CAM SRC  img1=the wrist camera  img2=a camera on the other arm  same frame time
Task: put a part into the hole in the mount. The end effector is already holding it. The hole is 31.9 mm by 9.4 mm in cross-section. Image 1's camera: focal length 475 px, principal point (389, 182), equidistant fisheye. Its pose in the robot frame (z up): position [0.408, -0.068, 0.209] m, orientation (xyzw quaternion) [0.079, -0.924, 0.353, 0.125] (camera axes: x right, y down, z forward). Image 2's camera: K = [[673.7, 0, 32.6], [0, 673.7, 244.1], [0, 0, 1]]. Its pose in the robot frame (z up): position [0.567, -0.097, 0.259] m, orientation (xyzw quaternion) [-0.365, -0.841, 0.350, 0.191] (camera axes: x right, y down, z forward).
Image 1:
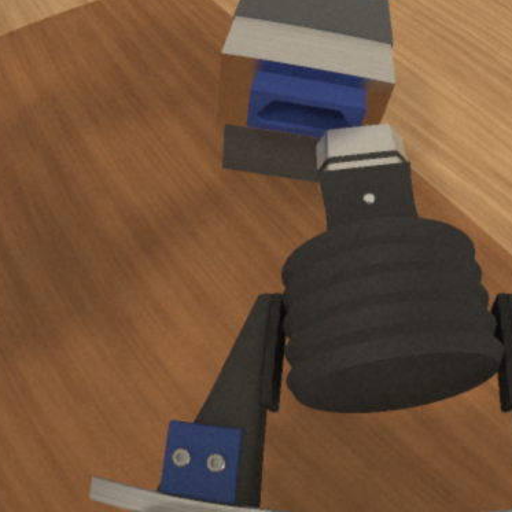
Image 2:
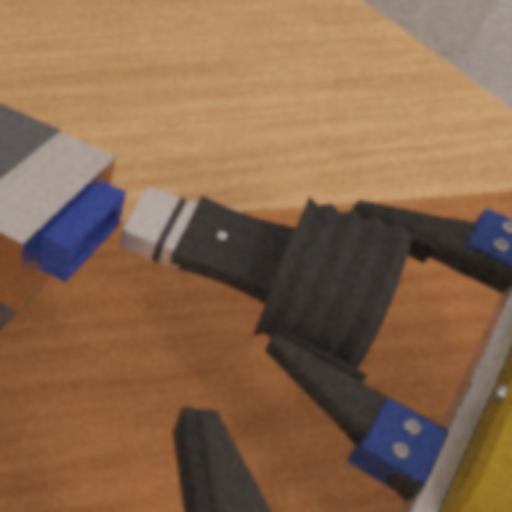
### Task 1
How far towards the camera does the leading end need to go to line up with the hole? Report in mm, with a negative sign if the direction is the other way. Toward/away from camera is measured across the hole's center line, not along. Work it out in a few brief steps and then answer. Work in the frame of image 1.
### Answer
Image 1: leading end at (358, 133), hole at (305, 117)
Image 2: leading end at (135, 212), hole at (96, 235)
Let g be the gap along the axis, d the offset away from image 1's camera, and s the offset to the right in image 1
s ≈ 18.2 mm
In image 1 it looks 3.5 mm out along the axis: 0.67 g + 0.74 d - 0.06 s = 3.5
In image 2 it looks 8.8 mm out along the axis: 0.95 g + 0.25 d + 0.18 s = 8.8
Solving: g = 5.5 mm, d = 1.2 mm
Answer: 1.2
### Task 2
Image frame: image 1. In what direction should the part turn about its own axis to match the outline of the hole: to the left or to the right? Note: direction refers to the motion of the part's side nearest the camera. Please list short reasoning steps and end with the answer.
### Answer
Across its leading end, its midline runs from (318, 138) to (397, 129)
Matched to the hole, that would run from (319, 129) to (395, 137)
So it's rolled about 17° to the left
Answer: right
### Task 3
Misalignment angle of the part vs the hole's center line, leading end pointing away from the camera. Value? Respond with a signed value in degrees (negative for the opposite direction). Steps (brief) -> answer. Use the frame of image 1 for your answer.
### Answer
Leading end at (358, 133)
50 mm back along its center line: (378, 260)
If it were straight, that would be at (361, 263)
The difference has a component of 2.2 px nearer to the camera
At about 1.94 px/mm, that's 2.2 / 1.94 = 1.1 mm
Its tail end leans asin(1.1 / 50) = 1° that way, so its leading end points further from the camera
Answer: 1
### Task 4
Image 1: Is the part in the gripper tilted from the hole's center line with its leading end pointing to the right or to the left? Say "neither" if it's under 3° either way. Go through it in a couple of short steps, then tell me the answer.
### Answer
Leading end at (358, 133)
50 mm back along its center line: (378, 260)
If it were straight, that would be at (361, 263)
The difference has a component of 16.3 px to the right
At about 3.72 px/mm, that's 16.3 / 3.72 = 4.4 mm
Its tail end leans asin(4.4 / 50) = 5° that way, so its leading end points to the left
Answer: left
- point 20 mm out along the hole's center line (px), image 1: (300, 160)
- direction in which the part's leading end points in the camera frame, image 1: [-0.15, -0.75, 0.65]
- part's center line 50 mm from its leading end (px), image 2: (270, 261)
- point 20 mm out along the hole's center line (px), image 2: (146, 260)
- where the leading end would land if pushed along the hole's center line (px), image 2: (122, 206)
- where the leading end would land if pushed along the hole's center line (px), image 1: (358, 122)
